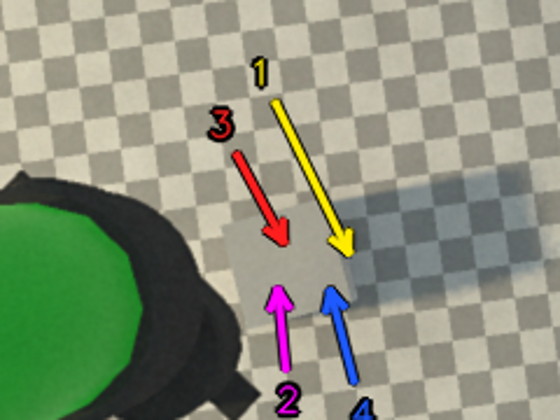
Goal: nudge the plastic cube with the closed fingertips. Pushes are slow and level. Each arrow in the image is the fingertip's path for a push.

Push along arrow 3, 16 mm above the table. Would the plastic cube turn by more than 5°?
No.

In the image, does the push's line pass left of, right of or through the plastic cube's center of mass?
Through it

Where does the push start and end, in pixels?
From (236, 154) to (283, 241)
